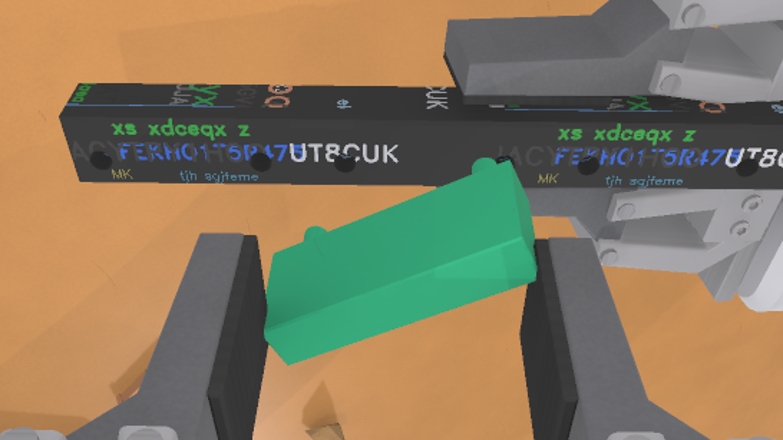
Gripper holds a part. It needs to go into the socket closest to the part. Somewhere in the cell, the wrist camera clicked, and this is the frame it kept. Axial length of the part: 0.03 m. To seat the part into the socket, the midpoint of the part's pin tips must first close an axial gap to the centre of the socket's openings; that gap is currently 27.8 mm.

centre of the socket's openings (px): (424, 164)
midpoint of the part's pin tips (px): (397, 201)
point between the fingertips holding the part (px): (395, 286)
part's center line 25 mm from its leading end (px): (396, 288)
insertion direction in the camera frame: [0.00, -0.70, 0.72]
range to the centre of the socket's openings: 18.6 cm
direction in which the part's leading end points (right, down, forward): [0.01, -0.70, 0.72]
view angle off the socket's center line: 33°
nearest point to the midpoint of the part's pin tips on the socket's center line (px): (427, 241)
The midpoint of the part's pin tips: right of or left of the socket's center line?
left
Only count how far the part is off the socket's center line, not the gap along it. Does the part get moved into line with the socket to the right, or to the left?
right
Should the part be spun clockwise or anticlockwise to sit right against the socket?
clockwise
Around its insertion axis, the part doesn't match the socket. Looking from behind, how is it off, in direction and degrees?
Counter-clockwise by 27°
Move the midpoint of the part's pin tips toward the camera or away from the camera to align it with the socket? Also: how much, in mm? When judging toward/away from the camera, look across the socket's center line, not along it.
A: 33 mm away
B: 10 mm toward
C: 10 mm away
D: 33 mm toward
C
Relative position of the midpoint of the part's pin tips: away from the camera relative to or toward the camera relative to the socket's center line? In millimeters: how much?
toward, 10 mm
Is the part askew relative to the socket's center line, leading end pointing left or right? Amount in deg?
0°
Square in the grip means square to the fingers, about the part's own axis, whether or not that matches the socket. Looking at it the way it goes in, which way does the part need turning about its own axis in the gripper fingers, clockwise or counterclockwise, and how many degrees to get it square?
27° clockwise
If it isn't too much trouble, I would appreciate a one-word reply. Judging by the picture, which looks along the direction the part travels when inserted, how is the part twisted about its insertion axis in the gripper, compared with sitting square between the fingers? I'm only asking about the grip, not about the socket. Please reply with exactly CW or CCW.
CCW
